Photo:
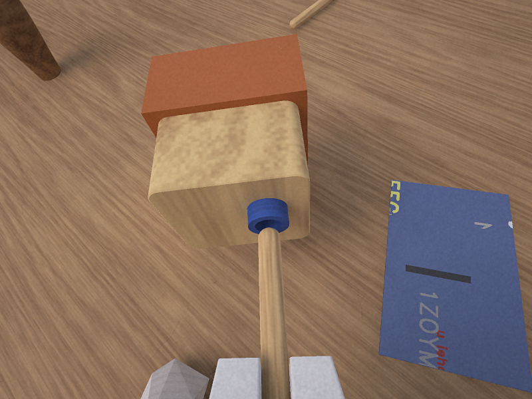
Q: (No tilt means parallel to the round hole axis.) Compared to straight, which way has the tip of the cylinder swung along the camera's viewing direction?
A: Away from the camera

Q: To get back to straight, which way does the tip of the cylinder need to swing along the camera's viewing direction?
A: Toward the camera

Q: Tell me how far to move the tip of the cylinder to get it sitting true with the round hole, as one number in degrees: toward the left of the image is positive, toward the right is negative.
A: 2°
